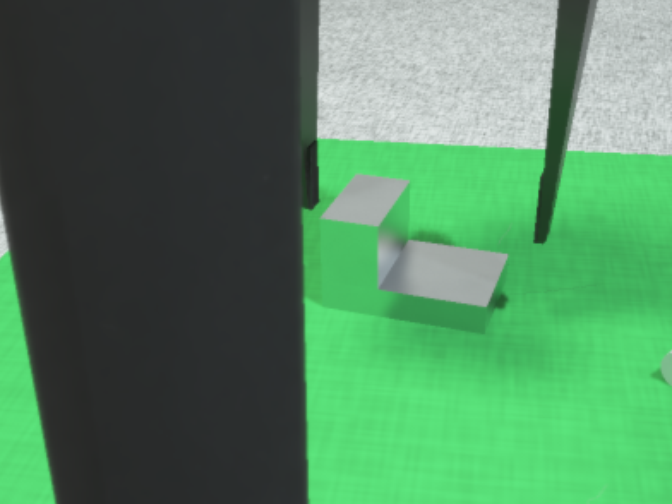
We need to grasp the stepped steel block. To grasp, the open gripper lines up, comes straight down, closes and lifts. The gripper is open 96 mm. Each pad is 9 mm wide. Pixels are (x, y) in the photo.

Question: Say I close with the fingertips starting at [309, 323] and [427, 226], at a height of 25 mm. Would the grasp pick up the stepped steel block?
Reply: No.
